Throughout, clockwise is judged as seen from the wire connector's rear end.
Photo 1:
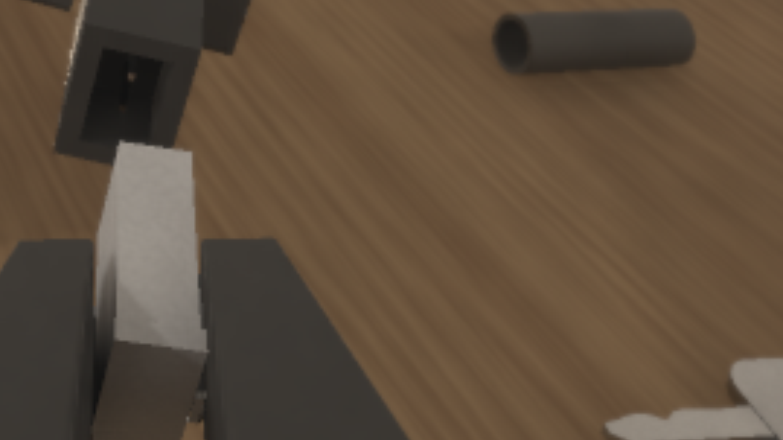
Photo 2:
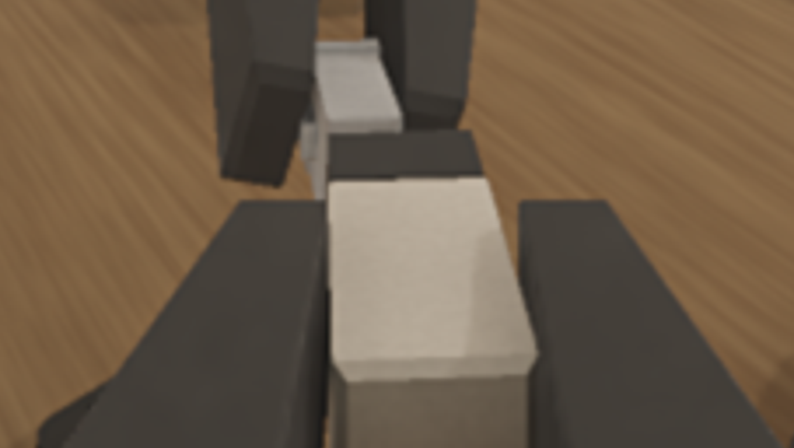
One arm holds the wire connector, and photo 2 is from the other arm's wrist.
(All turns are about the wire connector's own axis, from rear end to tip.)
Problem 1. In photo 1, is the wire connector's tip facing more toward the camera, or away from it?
away
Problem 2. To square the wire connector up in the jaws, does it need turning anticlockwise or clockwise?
anticlockwise
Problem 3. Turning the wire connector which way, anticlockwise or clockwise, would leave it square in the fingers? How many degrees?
anticlockwise, 11.3°
